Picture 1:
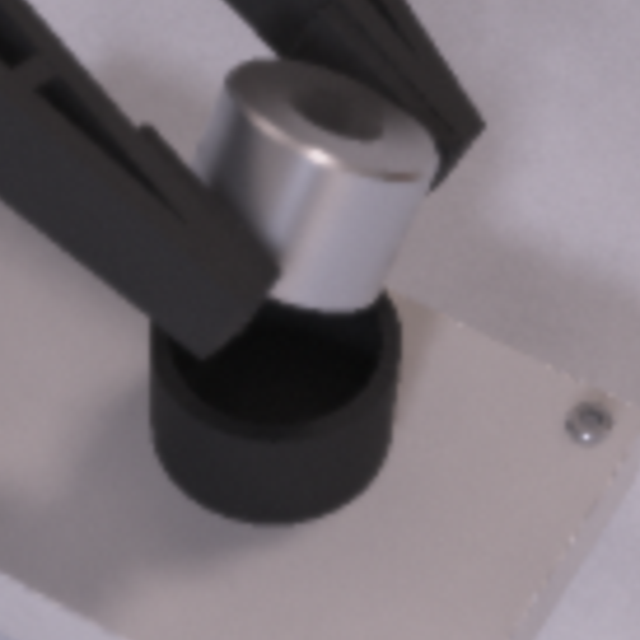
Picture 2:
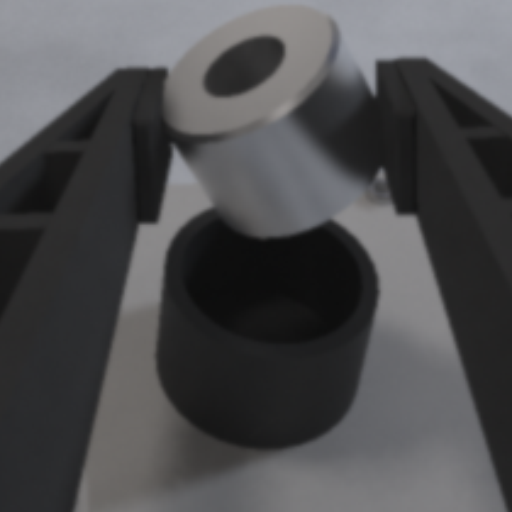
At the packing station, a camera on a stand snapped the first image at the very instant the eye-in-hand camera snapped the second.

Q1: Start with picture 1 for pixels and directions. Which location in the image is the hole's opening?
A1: [275, 337]
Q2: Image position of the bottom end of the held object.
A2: [277, 247]
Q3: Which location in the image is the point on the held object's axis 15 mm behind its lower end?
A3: [333, 118]
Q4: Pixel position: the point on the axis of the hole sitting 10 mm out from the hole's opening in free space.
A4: [278, 279]
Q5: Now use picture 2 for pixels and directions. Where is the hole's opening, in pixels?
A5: [272, 272]
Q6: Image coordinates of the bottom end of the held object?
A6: [300, 162]
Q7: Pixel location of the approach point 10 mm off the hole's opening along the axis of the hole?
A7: [281, 212]
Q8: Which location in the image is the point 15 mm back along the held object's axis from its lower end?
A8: [246, 69]
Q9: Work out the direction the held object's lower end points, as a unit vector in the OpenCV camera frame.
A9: [0.43, 0.77, 0.46]
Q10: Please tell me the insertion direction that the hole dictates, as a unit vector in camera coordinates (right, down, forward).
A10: [-0.10, 0.86, 0.50]
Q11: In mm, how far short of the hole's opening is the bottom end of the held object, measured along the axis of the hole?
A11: 17.3 mm
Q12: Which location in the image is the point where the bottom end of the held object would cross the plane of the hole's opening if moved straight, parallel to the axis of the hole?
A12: [282, 268]
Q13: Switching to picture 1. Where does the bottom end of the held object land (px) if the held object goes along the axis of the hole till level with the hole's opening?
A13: [272, 348]
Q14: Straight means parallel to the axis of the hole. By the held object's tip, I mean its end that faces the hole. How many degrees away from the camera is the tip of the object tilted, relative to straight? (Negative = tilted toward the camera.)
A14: -26°
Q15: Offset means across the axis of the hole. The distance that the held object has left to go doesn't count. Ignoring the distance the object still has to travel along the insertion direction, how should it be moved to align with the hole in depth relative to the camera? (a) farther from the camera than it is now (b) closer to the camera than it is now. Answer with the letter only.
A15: a
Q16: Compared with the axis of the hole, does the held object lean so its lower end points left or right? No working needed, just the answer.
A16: Left
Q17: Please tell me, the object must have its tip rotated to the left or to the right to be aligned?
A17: To the right.
